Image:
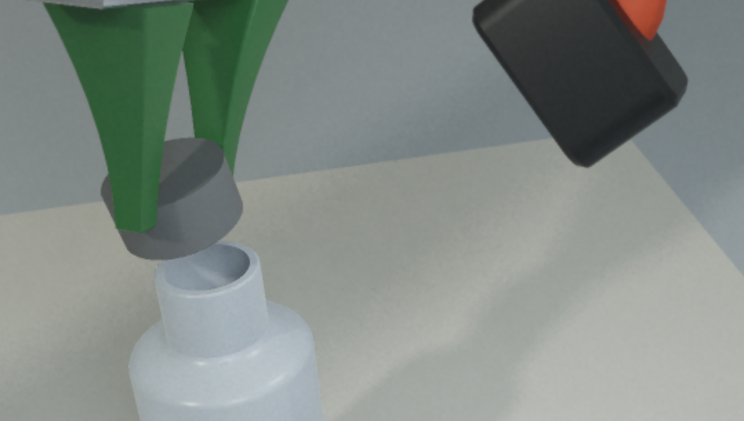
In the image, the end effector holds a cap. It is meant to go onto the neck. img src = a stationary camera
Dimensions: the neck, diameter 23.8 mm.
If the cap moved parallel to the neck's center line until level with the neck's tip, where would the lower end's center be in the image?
(192,264)

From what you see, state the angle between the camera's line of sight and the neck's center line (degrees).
58

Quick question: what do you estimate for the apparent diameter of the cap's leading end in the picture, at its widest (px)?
125

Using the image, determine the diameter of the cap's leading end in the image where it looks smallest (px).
63

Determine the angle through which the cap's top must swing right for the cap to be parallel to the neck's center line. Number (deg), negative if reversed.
10

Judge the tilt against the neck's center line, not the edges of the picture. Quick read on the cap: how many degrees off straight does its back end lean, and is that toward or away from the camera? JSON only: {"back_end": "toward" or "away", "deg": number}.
{"back_end": "toward", "deg": 2}

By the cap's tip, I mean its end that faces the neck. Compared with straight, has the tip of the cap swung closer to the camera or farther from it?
farther

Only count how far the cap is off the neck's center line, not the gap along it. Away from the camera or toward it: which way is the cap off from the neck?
away

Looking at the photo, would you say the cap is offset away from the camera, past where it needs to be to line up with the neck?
Yes

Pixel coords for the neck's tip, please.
(206,266)

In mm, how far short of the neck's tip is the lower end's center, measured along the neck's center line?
11.2 mm

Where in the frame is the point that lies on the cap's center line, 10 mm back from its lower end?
(168,186)

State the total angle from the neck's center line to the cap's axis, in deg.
11
